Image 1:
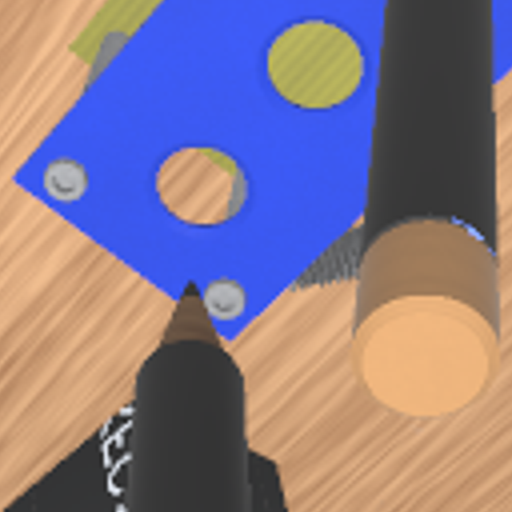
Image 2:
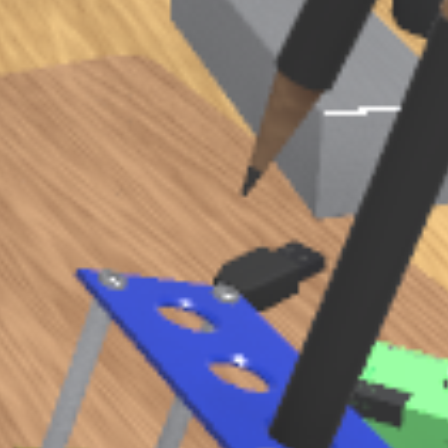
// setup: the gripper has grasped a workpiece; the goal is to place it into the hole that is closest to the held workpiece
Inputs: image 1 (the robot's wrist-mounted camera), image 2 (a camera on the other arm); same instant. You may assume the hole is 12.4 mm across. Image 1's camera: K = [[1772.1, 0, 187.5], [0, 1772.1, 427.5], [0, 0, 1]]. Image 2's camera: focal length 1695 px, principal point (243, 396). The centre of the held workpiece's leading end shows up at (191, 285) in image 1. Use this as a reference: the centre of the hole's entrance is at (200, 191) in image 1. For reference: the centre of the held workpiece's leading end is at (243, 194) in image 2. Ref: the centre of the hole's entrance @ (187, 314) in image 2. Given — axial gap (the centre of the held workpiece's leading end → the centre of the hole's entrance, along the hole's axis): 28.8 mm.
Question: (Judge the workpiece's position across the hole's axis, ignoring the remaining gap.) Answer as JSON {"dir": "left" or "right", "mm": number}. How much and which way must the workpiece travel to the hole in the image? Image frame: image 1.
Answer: {"dir": "left", "mm": 2}
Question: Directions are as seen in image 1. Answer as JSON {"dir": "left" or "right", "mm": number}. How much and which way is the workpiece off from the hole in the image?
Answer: {"dir": "right", "mm": 2}
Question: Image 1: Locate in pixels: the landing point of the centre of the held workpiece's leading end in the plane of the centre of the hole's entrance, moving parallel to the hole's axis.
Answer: (218, 173)
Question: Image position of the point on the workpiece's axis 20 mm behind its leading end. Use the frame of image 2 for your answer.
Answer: (286, 109)
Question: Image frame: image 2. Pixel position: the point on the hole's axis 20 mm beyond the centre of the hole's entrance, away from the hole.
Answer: (220, 226)
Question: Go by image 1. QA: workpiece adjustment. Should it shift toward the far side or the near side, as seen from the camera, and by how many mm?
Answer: Far side, 3 mm
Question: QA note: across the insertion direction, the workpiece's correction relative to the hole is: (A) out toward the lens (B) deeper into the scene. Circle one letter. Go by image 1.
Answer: B
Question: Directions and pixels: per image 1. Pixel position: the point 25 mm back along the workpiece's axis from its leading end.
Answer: (189, 378)
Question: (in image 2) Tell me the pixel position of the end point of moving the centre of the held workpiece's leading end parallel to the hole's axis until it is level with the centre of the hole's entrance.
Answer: (195, 322)
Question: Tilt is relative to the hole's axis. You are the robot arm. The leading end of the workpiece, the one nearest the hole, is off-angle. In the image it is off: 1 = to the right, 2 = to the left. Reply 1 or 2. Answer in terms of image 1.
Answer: 2
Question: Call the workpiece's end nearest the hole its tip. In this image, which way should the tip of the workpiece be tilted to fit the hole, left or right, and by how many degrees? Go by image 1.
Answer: Right, 5.1 degrees
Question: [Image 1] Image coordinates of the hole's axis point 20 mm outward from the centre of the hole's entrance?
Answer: (181, 266)
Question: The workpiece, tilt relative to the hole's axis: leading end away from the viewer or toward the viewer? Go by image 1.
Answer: Away
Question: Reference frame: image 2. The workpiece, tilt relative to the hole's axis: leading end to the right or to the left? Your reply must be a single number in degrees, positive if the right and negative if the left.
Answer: -5.5
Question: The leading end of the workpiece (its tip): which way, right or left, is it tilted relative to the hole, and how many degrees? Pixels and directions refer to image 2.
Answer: Left, 5.5°
